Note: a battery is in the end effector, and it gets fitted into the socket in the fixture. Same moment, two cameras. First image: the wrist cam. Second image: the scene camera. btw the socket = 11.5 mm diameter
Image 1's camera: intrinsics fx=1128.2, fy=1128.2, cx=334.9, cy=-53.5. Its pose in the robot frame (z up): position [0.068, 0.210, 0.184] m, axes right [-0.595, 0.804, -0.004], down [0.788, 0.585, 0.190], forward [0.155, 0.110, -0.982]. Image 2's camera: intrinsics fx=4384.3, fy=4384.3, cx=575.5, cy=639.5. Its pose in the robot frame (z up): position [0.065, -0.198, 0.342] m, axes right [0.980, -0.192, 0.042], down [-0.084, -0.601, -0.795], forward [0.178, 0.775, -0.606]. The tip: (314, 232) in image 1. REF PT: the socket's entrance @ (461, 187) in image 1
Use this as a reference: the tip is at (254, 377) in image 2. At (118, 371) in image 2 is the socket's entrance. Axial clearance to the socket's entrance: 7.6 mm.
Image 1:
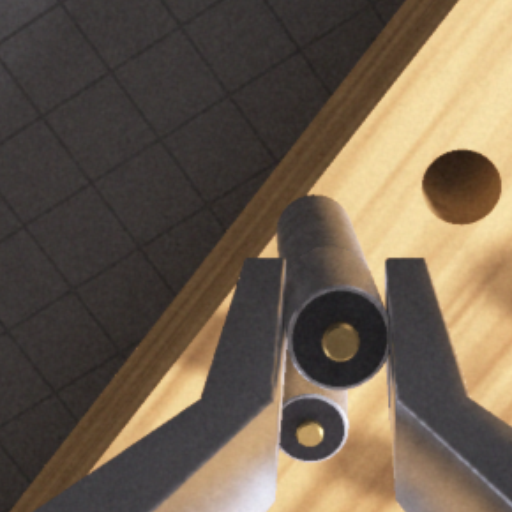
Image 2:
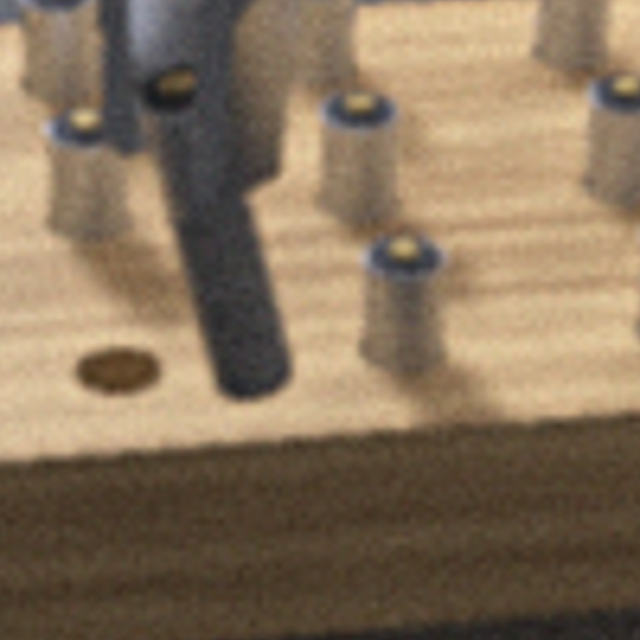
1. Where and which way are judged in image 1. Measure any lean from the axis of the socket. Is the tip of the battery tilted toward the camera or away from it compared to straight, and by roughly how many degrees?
Away from the camera, 11.1°

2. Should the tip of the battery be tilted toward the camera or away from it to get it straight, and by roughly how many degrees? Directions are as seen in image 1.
Toward the camera, 11.1°

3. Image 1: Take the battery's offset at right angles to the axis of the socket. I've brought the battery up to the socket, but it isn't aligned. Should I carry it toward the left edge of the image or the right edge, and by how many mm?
The right edge, 21.3 mm

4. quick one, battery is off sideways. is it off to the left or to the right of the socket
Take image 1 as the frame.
to the left

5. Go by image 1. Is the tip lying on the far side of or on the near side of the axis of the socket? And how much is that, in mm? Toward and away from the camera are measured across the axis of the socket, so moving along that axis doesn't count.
far side, 1.2 mm

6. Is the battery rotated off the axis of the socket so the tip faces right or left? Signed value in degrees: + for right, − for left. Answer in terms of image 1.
-5.8

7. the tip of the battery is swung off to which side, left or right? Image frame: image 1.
left
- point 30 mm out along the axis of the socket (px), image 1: (488, 289)
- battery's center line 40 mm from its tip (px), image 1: (336, 325)
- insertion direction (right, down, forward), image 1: [0.00, -0.19, 0.98]
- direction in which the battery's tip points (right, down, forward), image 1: [-0.08, 0.01, 1.00]
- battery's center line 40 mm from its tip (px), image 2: (185, 116)
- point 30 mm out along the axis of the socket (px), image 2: (113, 166)
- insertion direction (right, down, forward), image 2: [-0.04, 0.79, 0.61]
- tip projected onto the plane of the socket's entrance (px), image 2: (254, 428)
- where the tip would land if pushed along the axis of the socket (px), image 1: (315, 209)

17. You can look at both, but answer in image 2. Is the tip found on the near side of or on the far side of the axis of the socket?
near side

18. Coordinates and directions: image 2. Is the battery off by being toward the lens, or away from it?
Toward the lens, 13.0 mm.
